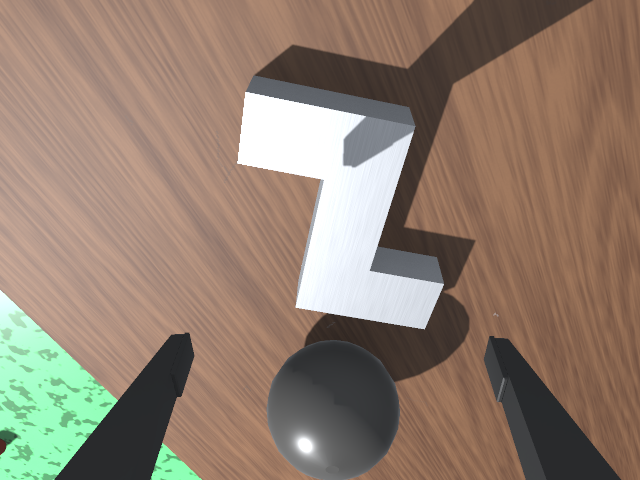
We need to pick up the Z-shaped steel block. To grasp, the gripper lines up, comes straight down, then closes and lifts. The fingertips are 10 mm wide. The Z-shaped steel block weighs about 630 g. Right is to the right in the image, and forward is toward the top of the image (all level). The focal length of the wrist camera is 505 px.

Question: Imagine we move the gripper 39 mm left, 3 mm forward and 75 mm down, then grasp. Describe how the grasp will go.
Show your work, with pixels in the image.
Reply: Open fingertips: [142, 206] and [349, 206]
Their height above the table: 6 mm
Way in: a finger hits the Z-shaped steel block at [352, 232].
Answer: A finger hits the Z-shaped steel block on the way in.

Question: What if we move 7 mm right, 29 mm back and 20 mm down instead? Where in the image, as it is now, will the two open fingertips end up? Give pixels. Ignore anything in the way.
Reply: [236, 362] and [478, 365]

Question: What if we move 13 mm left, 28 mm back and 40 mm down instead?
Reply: [194, 319] and [414, 322]

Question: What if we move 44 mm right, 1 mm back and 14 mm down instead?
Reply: [338, 317] and [615, 320]

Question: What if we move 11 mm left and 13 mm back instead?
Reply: [162, 372] and [440, 377]

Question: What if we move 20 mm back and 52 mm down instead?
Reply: [230, 285] and [445, 287]

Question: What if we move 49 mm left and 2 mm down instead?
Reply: [34, 334] and [318, 338]
